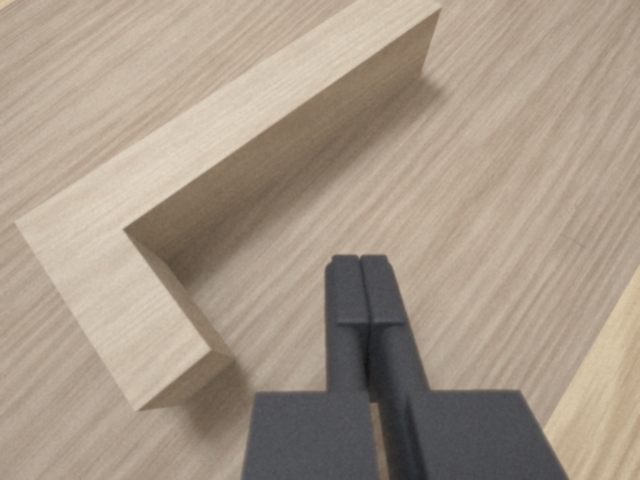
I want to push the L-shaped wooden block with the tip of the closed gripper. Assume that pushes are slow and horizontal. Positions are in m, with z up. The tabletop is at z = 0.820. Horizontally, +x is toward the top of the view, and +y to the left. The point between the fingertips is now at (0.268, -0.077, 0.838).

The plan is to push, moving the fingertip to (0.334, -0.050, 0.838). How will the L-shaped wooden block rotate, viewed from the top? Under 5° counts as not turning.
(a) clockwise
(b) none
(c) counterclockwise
c

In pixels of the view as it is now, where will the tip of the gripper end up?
(270, 95)

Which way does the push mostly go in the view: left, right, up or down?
up

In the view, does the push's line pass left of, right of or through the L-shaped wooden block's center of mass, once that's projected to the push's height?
Right of it
